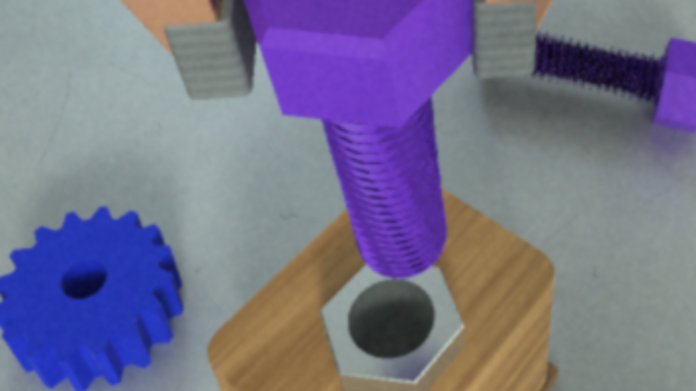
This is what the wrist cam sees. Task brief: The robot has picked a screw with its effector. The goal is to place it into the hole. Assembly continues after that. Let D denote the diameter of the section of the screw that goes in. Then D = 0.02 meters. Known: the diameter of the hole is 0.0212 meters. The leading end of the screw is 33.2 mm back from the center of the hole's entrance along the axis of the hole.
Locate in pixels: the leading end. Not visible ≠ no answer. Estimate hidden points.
x=402, y=238
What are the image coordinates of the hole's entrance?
x=391, y=317
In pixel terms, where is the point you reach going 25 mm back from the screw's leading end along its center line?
x=391, y=183
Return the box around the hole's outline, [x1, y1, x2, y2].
[347, 279, 434, 358]
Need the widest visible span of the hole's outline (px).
89
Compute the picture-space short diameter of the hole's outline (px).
78
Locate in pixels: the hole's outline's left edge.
x=347, y=325
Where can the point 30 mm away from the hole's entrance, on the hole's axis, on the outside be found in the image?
x=381, y=248
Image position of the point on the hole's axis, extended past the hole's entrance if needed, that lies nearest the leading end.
x=380, y=240
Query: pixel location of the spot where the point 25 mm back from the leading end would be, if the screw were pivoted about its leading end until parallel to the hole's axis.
x=394, y=167
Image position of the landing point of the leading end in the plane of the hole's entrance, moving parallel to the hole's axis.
x=411, y=315
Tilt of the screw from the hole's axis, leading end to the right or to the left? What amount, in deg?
2° right
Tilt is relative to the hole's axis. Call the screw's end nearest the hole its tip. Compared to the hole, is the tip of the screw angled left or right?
Right.
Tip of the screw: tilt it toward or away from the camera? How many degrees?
Toward, 8°
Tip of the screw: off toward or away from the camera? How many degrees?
Away, 8°
